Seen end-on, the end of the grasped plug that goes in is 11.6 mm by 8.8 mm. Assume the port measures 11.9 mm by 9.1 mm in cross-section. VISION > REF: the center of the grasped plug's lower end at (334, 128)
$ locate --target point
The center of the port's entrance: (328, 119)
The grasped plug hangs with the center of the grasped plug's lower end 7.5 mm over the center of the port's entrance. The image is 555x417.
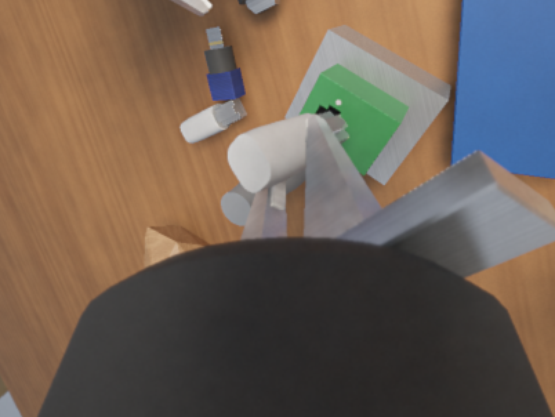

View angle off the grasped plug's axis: 33°
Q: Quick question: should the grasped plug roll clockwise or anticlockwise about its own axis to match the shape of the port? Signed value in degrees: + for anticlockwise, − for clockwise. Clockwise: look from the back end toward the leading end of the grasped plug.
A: 14
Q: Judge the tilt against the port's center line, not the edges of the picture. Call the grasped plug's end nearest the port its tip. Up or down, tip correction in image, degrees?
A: Up 6°
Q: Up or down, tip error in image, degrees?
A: Down 6°
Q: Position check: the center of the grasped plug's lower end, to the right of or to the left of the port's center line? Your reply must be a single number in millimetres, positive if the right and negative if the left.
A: 5
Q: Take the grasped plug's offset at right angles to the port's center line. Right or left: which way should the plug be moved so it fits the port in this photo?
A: left
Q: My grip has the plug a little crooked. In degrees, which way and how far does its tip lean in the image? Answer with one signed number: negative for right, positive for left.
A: -11°
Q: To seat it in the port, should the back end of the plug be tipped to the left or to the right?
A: right
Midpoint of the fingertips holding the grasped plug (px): (295, 136)
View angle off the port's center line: 28°
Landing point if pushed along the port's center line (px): (341, 122)
